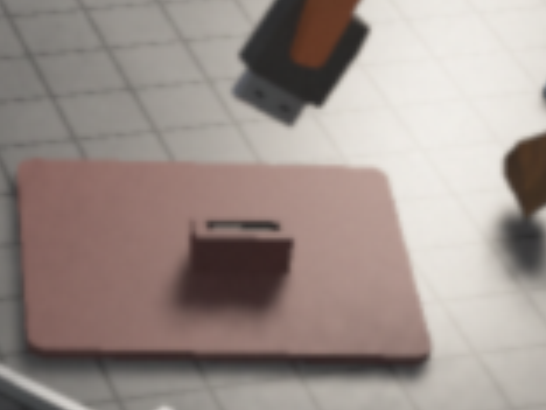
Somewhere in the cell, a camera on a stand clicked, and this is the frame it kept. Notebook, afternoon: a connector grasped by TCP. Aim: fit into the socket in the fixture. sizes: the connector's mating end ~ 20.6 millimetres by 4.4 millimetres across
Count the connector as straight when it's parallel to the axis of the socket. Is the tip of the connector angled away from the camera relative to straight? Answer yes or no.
no
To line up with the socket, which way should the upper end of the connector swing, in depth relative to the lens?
Toward the lens
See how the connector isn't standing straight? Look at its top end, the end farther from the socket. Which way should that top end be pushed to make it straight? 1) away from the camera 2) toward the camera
2
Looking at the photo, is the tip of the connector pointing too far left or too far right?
It's pointing too far left.
